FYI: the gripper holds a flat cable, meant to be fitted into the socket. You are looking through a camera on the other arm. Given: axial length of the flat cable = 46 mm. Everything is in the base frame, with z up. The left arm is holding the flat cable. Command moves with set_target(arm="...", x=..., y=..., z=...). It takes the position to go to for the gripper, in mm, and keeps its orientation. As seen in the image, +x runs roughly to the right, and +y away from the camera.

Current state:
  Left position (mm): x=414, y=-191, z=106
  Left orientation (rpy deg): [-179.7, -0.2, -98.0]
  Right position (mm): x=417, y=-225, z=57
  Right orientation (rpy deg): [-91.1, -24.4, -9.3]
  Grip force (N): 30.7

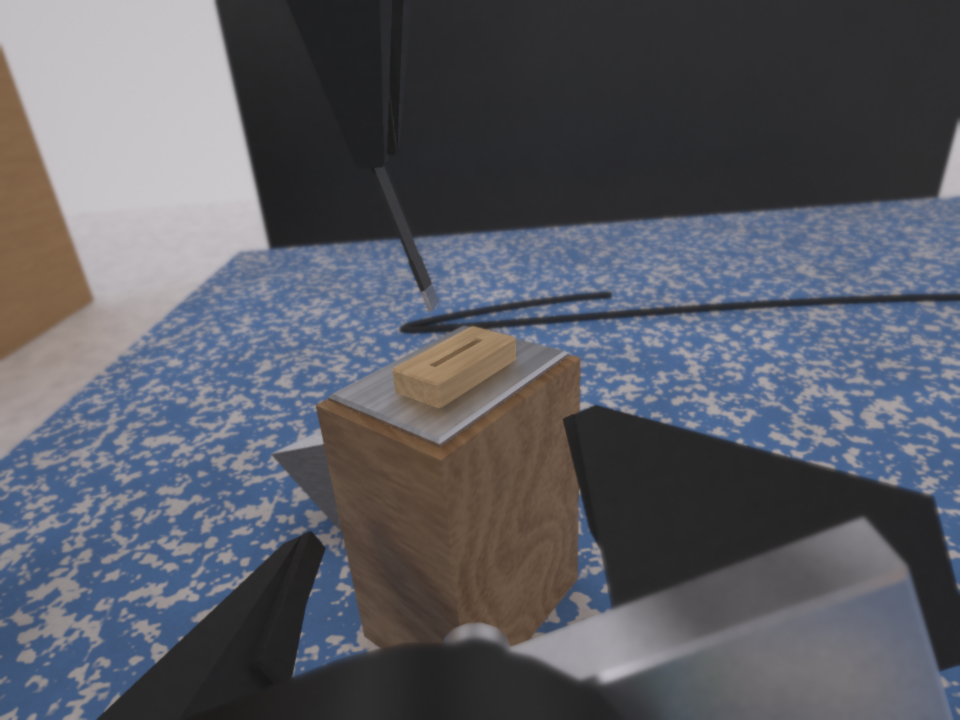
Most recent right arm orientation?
[-91.1, -24.4, -9.3]
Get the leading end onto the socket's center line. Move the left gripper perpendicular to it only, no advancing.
set_target(arm="left", x=417, y=-195, z=106)
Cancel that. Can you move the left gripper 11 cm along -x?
set_target(arm="left", x=304, y=-191, z=106)
